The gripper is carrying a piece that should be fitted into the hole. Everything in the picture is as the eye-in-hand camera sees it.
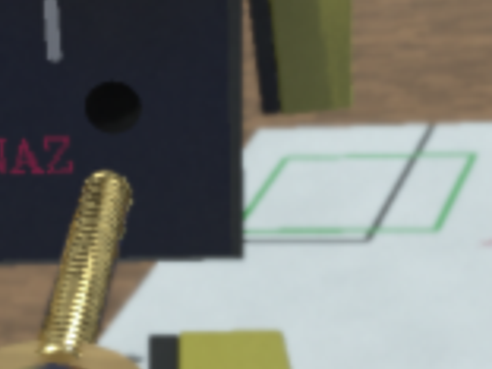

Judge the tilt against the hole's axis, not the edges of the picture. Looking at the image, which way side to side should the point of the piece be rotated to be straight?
Left
